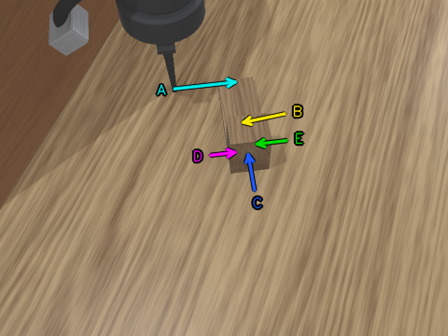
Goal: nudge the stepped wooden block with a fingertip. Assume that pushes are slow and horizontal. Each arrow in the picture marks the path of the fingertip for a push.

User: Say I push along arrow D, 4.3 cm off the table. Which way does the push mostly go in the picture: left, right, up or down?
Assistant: right

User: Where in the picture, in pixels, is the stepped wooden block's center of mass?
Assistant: (245, 133)

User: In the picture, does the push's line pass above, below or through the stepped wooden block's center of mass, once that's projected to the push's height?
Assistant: Below it

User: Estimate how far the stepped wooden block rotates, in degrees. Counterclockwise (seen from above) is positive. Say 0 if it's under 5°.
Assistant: 6
